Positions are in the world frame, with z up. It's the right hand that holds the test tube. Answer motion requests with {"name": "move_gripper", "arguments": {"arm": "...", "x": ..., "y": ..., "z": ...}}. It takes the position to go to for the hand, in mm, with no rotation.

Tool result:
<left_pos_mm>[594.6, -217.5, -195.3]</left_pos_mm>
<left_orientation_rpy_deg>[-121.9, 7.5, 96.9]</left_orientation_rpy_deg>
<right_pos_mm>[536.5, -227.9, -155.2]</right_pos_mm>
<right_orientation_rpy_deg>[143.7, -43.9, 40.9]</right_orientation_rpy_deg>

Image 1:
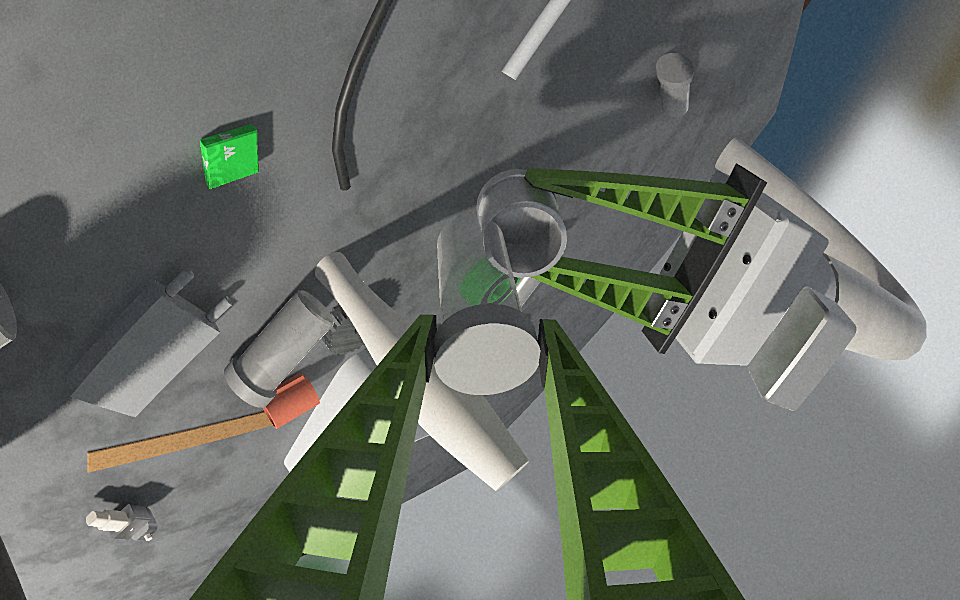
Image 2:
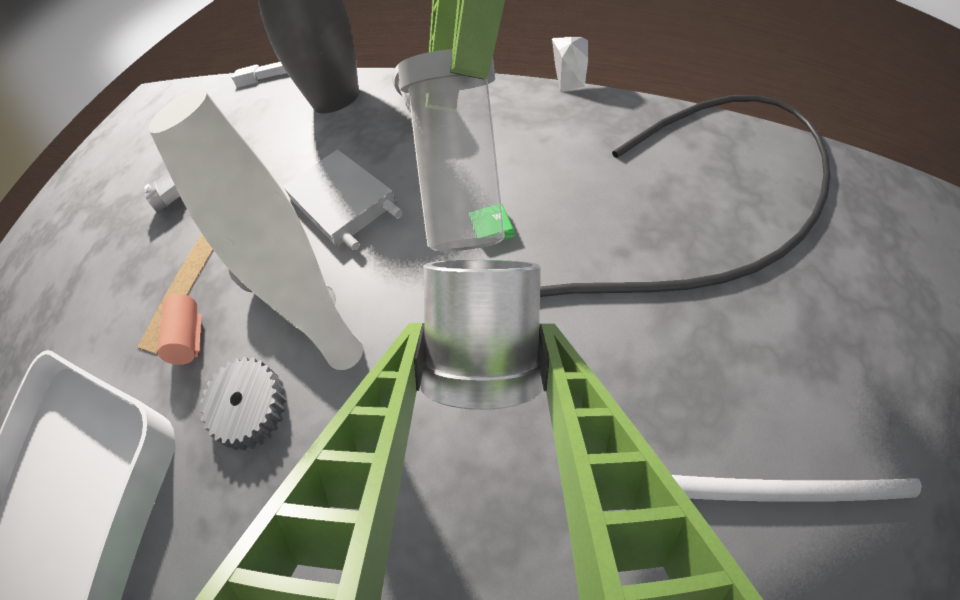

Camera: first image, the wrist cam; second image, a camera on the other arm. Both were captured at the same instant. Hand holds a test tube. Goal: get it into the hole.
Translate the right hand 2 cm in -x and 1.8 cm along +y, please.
{"name": "move_gripper", "arguments": {"arm": "right", "x": 516.5, "y": -209.9, "z": -155.2}}
